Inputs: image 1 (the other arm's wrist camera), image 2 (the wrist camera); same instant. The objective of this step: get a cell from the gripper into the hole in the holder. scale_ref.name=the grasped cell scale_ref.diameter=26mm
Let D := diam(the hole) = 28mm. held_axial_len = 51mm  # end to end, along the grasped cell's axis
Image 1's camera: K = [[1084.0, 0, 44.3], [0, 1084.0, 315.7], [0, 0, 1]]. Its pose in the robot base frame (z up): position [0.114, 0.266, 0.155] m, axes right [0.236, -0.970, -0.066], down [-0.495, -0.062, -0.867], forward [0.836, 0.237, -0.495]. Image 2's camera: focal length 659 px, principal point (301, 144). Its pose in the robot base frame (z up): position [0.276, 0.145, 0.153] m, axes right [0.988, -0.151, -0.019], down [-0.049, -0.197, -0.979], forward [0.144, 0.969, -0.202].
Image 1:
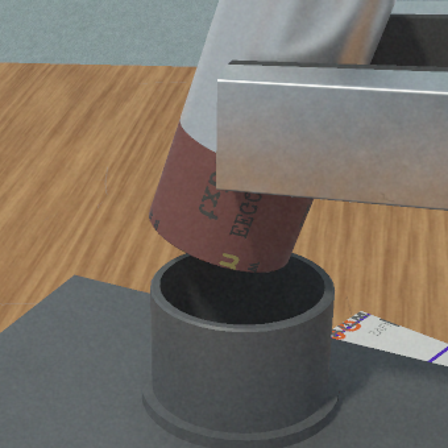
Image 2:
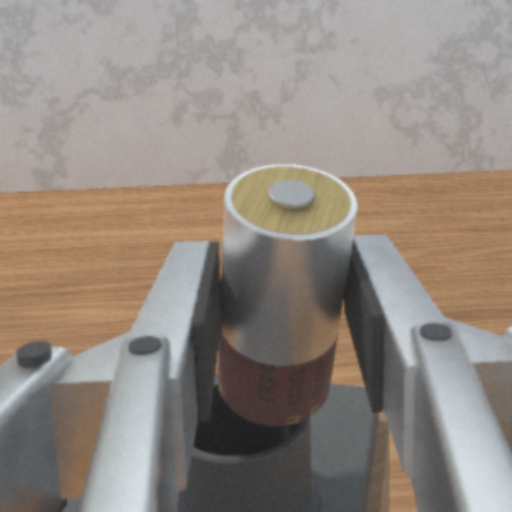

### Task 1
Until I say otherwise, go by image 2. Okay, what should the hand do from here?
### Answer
Swing the cell's top 5° to the left and 17° away from the viewer, pivoting on its bottom. Shift the cell 8.0 mm to the left and 5.4 mm toward the viewer. Then push it straight in.
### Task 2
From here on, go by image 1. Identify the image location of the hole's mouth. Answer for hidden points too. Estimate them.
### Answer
(241, 283)
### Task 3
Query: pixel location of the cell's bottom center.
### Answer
(218, 236)
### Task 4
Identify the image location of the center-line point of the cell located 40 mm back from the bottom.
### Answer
(299, 17)
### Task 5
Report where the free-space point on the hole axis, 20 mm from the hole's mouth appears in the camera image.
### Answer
(244, 175)
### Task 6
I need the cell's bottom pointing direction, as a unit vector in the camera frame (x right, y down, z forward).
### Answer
[-0.25, 0.83, 0.49]
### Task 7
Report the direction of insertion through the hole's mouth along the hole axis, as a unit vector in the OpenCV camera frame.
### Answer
[0.07, 0.87, 0.49]
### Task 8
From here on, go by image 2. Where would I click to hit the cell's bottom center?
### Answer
(274, 379)
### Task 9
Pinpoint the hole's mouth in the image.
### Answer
(240, 414)
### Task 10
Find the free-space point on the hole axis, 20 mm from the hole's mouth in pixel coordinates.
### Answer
(236, 331)
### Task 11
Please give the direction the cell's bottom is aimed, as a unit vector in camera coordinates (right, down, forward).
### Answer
[-0.09, 0.87, 0.48]
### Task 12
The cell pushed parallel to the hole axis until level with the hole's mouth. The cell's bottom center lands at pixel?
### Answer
(274, 398)
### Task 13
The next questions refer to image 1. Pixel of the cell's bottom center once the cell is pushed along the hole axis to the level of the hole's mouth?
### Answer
(217, 260)
